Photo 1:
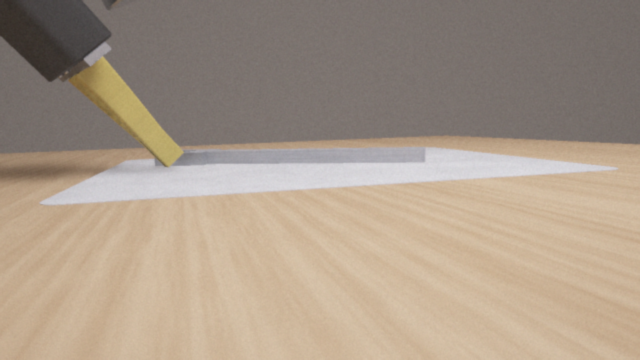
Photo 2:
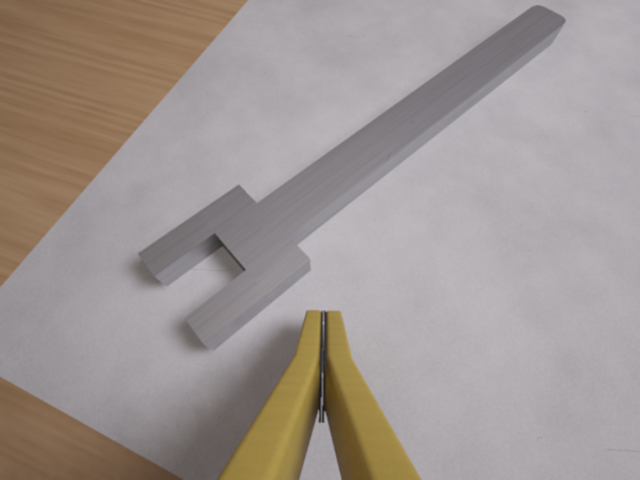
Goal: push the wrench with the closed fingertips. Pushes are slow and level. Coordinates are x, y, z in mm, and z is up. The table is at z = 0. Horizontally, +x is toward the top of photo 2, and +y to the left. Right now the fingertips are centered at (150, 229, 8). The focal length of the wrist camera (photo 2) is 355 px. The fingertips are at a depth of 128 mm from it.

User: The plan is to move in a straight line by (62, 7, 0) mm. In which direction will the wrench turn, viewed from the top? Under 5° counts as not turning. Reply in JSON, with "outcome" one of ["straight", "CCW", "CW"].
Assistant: {"outcome": "CW"}
